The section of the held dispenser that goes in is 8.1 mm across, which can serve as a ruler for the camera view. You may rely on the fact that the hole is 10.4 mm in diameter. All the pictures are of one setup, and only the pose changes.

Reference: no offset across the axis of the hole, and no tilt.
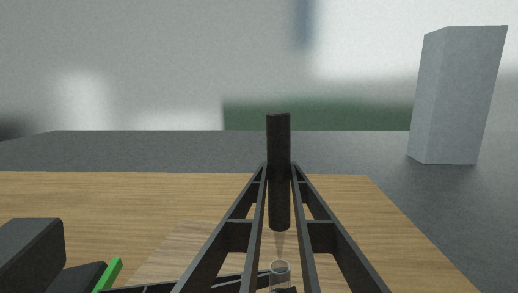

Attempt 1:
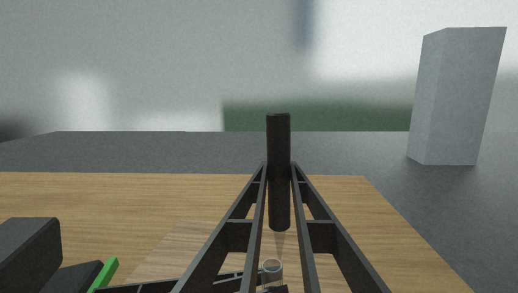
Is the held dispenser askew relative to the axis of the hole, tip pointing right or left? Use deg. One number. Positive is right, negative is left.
0
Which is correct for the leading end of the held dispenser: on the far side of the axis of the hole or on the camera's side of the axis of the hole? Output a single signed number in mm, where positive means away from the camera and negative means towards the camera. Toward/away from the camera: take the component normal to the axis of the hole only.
-2.6
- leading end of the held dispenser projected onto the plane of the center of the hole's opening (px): [279, 267]

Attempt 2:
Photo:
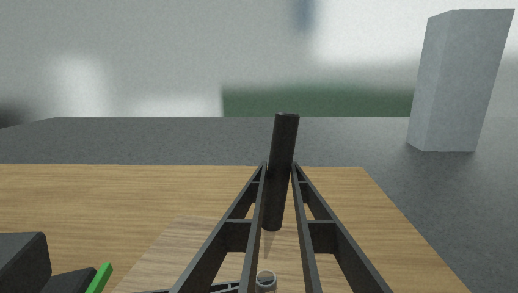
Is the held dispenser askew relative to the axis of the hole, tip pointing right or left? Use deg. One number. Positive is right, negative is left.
-9
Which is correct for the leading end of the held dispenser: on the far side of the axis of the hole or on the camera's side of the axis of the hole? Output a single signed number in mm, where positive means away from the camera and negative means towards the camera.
2.0
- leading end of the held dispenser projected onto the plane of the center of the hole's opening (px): [265, 274]

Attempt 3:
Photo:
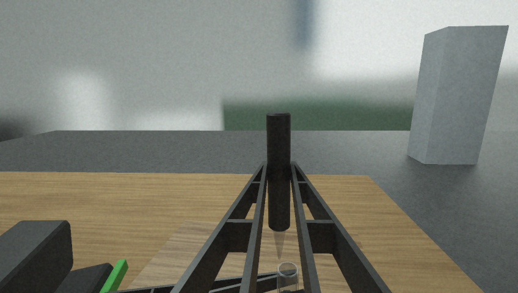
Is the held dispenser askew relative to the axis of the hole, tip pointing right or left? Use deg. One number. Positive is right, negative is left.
0
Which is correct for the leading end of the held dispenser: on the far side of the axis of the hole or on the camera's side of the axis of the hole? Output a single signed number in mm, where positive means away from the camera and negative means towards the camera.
0.9
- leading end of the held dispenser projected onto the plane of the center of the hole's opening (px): [279, 267]

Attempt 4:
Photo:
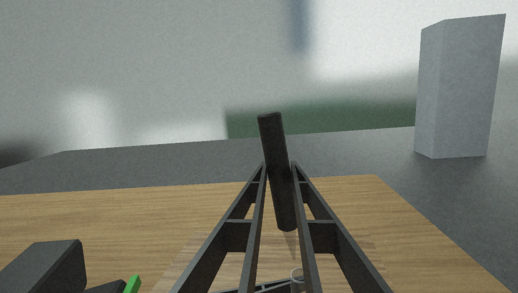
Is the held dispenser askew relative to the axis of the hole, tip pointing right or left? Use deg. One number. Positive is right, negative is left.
5
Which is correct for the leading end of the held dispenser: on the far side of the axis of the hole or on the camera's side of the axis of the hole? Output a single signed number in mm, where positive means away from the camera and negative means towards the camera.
1.2
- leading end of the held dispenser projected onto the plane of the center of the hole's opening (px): [295, 273]

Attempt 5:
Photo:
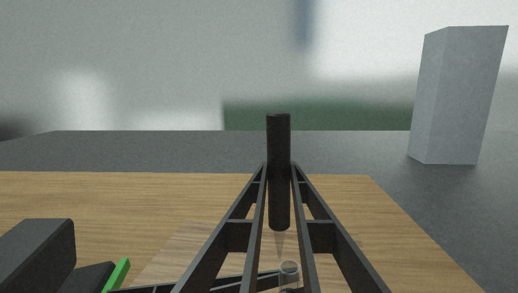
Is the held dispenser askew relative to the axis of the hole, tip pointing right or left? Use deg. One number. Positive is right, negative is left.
0
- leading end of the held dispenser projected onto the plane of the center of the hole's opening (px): [279, 266]

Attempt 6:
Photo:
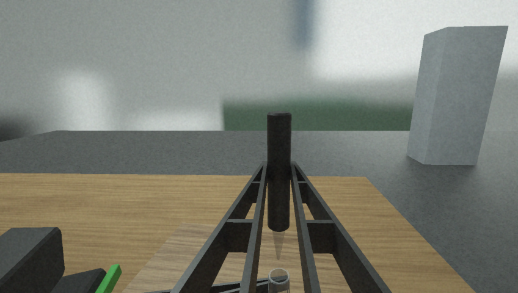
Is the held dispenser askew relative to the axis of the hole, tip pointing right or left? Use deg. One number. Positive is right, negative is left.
-1
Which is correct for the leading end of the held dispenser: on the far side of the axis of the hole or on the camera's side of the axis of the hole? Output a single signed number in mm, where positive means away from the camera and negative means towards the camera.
1.6
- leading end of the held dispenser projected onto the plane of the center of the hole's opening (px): [278, 273]
